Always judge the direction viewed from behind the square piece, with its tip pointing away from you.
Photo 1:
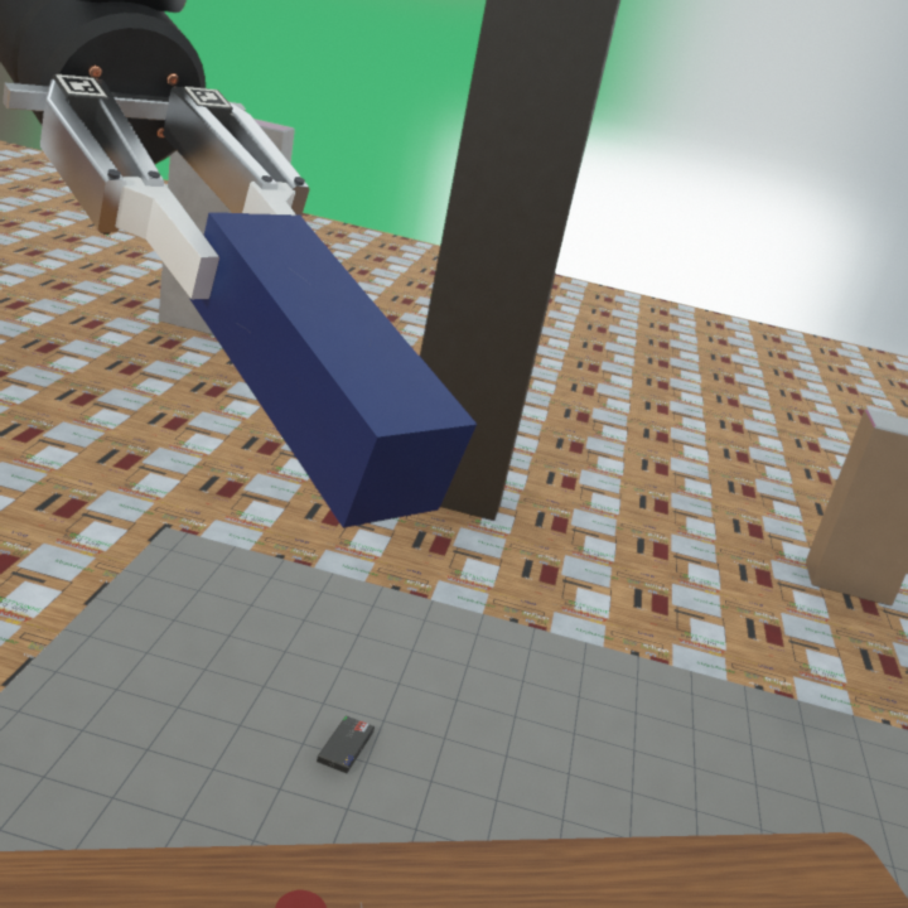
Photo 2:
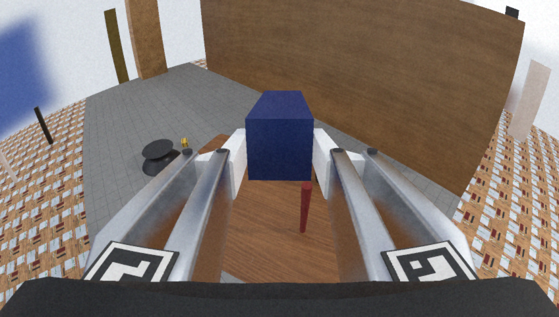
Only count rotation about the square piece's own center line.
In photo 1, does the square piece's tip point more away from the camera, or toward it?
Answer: Toward
